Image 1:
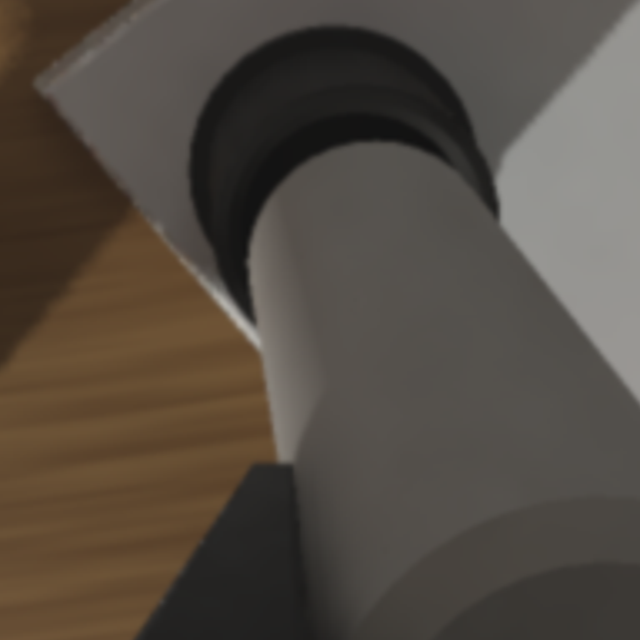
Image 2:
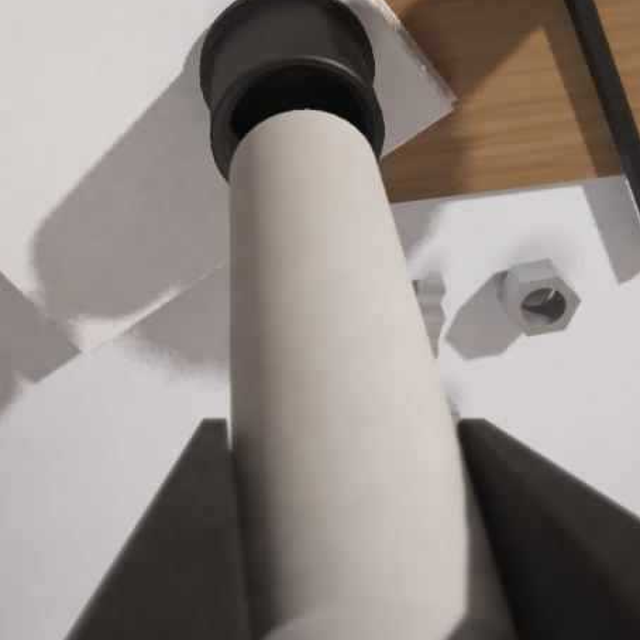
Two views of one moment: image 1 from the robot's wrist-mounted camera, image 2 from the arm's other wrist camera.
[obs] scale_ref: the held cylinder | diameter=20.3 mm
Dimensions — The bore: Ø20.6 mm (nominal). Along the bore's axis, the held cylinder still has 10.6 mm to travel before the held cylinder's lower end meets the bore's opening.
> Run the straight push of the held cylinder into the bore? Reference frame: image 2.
Yes. It's lined up and straight, so guide it straight in.
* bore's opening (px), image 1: [357, 228]
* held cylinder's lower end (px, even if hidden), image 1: [370, 256]
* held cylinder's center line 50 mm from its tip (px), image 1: [462, 468]
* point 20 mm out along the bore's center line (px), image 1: [380, 286]
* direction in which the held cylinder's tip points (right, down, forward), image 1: [-0.03, -0.08, 1.00]
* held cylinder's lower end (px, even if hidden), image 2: [302, 170]
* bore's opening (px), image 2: [297, 137]
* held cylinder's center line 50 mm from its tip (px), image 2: [337, 411]
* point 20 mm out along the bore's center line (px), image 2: [307, 203]
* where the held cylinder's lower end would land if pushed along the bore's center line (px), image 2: [296, 138]
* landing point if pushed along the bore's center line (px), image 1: [358, 227]
